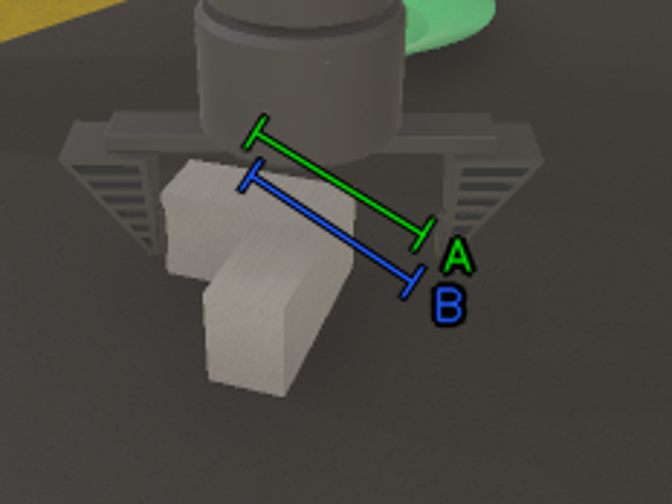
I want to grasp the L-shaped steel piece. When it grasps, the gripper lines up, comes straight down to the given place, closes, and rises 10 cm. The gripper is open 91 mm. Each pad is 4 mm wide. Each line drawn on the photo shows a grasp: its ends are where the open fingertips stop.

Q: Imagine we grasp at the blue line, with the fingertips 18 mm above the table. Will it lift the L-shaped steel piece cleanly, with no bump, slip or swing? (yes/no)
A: no
